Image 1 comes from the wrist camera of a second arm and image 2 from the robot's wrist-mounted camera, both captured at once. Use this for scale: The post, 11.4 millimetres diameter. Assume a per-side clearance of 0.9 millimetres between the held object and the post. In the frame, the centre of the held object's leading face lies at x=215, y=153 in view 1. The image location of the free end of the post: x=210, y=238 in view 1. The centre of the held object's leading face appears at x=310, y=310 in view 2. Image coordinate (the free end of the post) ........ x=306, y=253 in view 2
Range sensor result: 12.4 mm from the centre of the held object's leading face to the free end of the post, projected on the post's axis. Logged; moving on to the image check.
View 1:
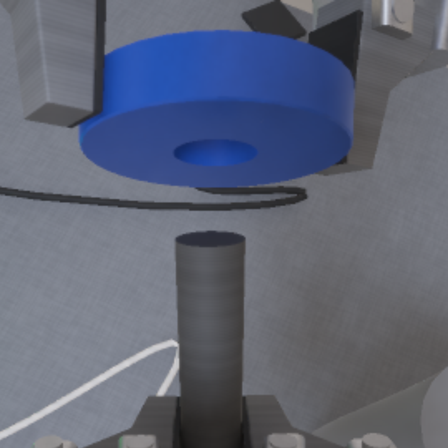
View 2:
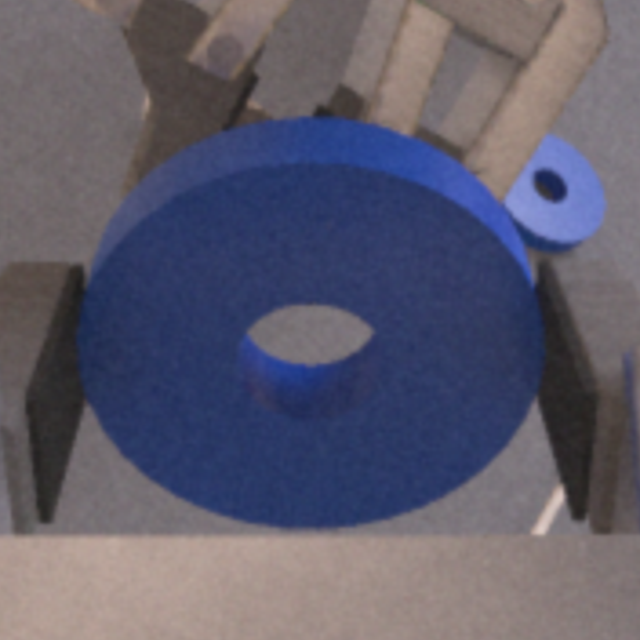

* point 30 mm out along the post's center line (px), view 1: x=208, y=19
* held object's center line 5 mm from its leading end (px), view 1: x=215, y=120
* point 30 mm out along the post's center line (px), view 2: x=382, y=345
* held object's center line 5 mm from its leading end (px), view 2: x=310, y=343
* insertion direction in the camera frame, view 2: [-0.20, -0.23, 0.95]
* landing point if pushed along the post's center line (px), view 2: x=284, y=275
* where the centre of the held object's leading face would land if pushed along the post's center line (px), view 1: x=215, y=234
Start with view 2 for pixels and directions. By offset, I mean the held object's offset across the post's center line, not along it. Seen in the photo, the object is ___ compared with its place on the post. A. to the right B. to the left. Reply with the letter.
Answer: B
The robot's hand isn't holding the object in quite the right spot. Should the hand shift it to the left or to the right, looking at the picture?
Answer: It should shift it to the right.
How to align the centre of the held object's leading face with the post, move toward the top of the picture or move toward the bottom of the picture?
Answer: up
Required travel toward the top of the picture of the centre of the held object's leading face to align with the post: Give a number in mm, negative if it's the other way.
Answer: 2
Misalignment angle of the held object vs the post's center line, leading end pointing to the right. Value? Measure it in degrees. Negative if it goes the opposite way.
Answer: 11
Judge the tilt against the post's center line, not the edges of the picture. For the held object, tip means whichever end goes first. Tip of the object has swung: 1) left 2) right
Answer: 2
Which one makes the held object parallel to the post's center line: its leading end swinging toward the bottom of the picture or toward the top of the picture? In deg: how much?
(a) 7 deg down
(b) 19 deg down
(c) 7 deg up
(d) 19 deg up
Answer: b
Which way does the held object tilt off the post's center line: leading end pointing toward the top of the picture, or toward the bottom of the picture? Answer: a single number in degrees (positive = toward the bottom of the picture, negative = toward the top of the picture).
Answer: -19
